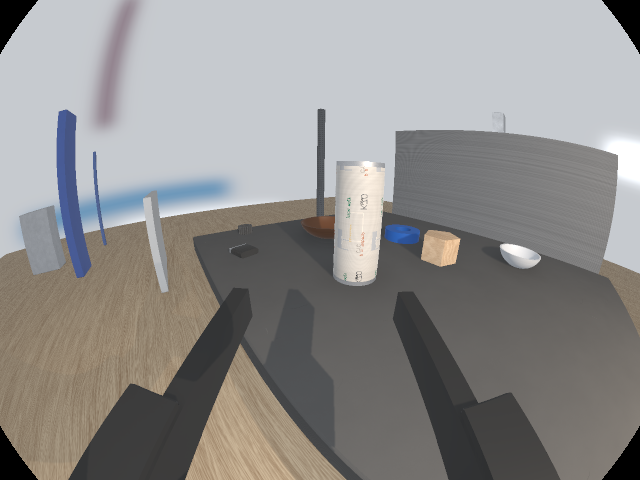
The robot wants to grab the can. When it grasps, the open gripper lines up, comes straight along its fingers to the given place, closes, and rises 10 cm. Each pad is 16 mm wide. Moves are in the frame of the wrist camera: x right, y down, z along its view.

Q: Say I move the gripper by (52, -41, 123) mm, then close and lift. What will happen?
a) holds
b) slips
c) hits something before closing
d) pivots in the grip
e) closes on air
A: e

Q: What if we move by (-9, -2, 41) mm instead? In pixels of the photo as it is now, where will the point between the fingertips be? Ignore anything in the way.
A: (308, 285)

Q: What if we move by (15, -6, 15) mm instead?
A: (350, 287)
